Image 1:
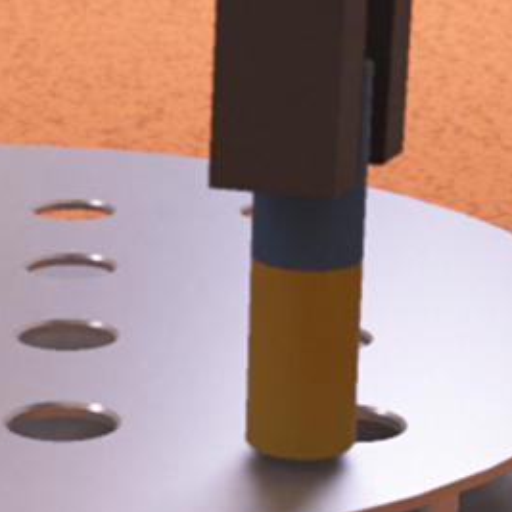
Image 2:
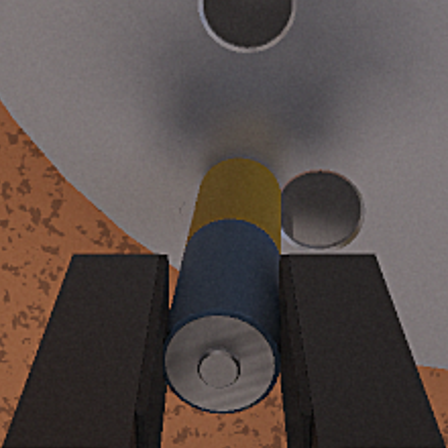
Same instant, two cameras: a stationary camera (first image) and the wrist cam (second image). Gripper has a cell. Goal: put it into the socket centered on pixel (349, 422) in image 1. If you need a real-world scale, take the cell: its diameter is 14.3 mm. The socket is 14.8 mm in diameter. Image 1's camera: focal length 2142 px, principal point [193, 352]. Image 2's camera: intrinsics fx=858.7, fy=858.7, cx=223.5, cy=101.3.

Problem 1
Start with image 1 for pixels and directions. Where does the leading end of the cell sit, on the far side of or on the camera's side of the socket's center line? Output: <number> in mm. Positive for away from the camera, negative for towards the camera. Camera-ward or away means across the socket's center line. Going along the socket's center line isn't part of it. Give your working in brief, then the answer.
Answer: Image 1: leading end at [299, 442], socket at [349, 422]
Image 2: leading end at [239, 195], socket at [318, 212]
Let g be the gap along the axis, d the offset away from image 1's camera, and s the offset to the right in image 1
s ≈ -6.4 mm
In image 1 it looks -2.8 mm out along the axis: 0.94 g + 0.34 d = -2.8
In image 2 it looks -13.3 mm across the axis (right is positive): 0.99 d + 0.11 s = -13.3
Solving: g = 1.6 mm, d = -12.7 mm
Answer: -12.7
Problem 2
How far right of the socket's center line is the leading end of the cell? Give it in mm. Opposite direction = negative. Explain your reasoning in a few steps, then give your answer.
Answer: Leading end at [299, 442], socket at [349, 422]
Gap along the axis ≈ 1.5 mm
Pushed straight in, it lands at [299, 453]
Its miss has a component of 48.3 px left
Scale that way ≈ 7.58 px/mm
Offset = 48.3 / 7.58 = 6.4 mm
Answer: -6.4
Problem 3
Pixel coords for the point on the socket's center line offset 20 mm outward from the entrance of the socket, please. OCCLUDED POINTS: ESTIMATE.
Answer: [355, 280]
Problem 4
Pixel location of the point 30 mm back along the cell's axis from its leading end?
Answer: [308, 217]
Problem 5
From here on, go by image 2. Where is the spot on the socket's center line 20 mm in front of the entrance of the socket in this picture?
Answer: [324, 266]
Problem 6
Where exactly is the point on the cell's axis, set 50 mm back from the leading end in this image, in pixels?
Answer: [219, 364]
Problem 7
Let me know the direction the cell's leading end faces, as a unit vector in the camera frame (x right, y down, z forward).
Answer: [0.07, -0.29, 0.95]
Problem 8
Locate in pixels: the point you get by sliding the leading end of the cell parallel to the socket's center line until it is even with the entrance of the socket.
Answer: [240, 192]
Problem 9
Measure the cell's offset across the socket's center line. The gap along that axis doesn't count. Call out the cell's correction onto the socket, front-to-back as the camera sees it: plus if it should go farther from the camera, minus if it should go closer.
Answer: +3.5 mm
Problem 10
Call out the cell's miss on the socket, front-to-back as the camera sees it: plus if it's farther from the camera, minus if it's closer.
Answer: -3.5 mm
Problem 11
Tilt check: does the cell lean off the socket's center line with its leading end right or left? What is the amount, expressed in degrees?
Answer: 0°
